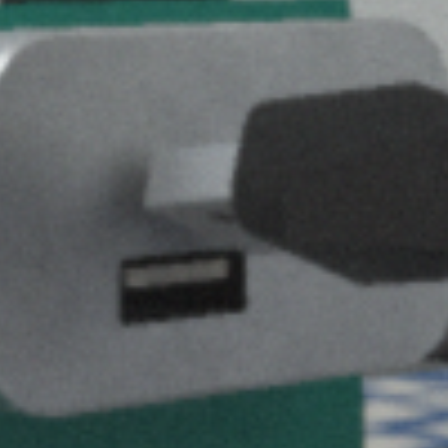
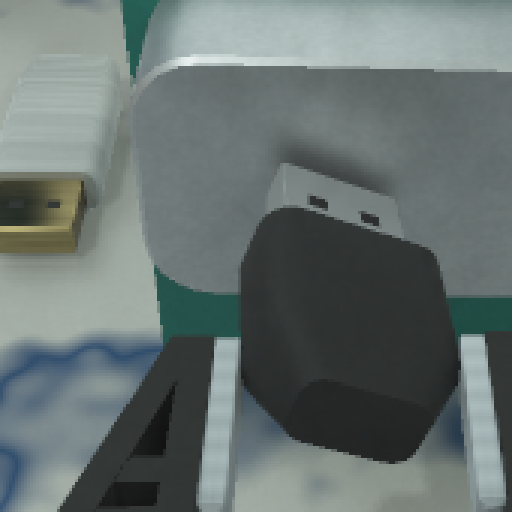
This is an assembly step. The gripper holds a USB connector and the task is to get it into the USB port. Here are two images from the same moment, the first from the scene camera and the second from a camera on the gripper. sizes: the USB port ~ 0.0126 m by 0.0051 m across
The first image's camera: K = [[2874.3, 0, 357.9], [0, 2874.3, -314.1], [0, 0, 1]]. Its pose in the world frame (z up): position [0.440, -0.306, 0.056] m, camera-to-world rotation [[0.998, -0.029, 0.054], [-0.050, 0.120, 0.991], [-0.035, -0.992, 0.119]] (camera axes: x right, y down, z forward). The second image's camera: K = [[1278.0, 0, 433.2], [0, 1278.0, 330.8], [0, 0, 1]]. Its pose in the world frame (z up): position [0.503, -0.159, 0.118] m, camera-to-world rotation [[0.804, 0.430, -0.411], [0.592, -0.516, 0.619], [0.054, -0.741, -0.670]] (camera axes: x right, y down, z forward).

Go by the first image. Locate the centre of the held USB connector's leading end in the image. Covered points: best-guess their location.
(202, 204)
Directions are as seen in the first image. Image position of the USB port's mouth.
(184, 285)
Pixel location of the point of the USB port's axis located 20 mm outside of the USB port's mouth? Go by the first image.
(356, 297)
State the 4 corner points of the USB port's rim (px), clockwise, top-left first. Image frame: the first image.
(118, 258), (245, 246), (247, 311), (119, 327)
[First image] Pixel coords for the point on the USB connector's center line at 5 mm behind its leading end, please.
(247, 200)
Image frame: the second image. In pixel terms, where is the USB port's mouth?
(327, 235)
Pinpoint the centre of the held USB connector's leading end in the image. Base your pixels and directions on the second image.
(331, 197)
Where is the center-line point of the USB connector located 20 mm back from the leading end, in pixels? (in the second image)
(346, 321)
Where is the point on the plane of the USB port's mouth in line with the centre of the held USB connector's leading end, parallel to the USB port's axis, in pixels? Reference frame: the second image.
(331, 185)
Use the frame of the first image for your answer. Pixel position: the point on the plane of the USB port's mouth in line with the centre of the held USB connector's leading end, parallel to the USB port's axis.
(185, 203)
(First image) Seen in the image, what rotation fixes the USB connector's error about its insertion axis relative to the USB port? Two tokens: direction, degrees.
anticlockwise 22
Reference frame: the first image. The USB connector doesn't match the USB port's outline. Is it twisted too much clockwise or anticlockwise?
clockwise
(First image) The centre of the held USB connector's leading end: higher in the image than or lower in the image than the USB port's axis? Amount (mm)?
6.2 mm higher
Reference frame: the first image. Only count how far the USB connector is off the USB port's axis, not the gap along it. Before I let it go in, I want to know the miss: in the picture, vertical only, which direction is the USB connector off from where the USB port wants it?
Up
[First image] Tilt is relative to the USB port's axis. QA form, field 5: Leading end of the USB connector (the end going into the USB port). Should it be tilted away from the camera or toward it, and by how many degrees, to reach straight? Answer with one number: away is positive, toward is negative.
4°
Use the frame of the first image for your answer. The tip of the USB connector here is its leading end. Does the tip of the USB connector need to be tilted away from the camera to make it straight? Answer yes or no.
yes
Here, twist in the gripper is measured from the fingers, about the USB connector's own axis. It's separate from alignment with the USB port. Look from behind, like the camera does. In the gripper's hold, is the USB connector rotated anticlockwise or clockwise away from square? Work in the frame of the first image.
It's rotated clockwise by 23 degrees.
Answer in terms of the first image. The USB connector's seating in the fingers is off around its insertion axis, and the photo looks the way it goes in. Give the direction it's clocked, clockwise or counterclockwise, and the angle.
clockwise, 23°
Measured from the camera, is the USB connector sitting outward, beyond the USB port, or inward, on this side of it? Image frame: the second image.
Inward
